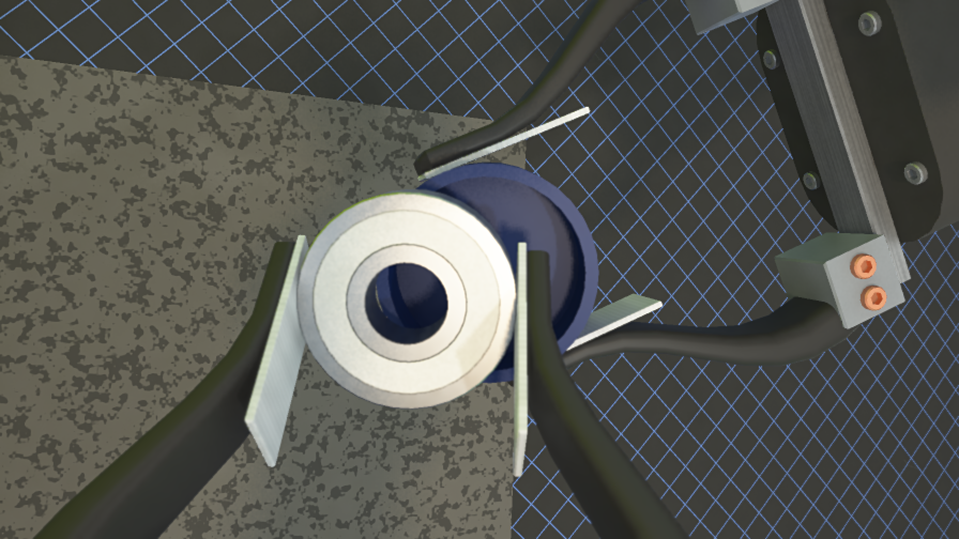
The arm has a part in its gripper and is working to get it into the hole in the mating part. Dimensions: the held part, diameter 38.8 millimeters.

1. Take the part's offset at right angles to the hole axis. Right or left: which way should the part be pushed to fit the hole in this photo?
It should be pushed to the right.
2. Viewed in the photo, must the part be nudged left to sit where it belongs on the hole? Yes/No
No
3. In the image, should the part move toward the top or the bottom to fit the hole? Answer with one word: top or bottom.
top
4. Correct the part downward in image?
No
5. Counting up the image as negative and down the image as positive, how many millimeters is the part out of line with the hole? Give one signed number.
+1.8 mm
